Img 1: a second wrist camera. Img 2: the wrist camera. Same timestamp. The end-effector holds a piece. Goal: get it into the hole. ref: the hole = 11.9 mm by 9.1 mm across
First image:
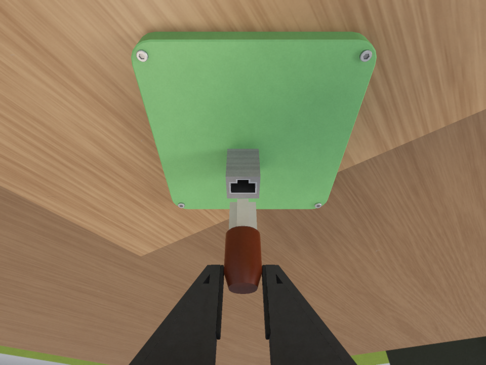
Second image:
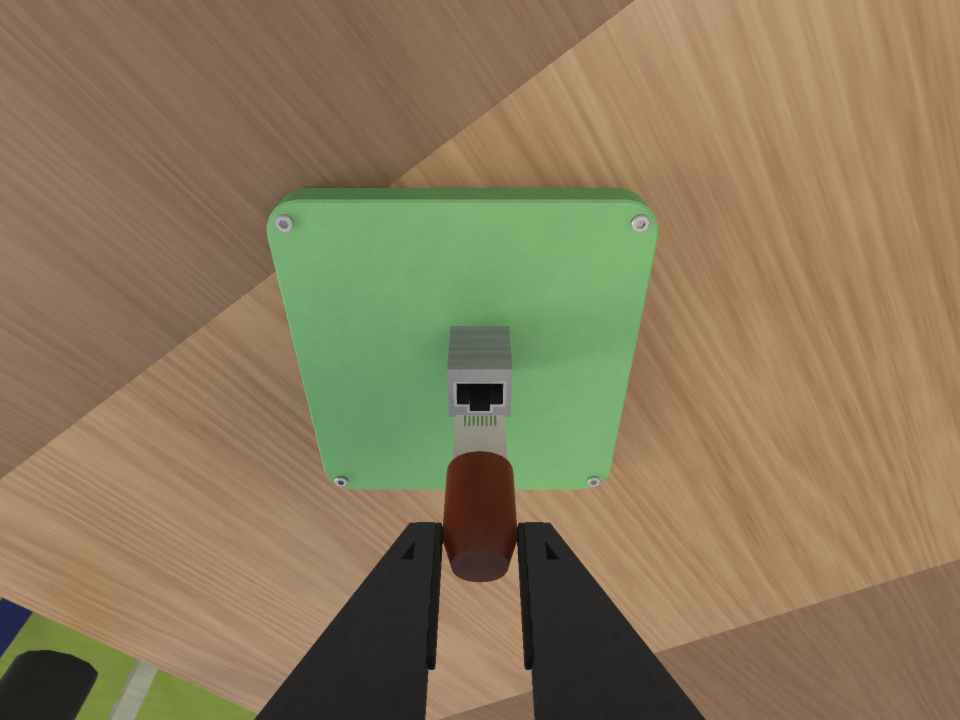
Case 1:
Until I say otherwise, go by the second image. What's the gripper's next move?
It's lined up and straight, so guide it straight in.

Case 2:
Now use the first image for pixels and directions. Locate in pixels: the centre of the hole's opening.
(243,187)

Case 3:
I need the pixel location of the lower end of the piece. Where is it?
(242,206)

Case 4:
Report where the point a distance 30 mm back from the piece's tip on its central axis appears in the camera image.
(242,269)

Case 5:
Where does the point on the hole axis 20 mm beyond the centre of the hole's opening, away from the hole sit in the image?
(243,222)

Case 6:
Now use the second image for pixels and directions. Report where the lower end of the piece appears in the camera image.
(480,424)

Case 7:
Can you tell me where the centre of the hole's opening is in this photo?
(479,394)

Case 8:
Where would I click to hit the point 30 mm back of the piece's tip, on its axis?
(479,531)

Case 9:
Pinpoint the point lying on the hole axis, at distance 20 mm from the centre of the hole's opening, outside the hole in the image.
(479,451)

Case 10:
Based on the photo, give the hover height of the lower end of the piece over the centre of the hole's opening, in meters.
0.0113 m

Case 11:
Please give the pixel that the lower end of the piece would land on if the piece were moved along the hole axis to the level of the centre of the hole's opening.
(480,394)

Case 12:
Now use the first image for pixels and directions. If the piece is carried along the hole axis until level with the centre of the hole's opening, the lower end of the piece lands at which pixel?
(242,187)
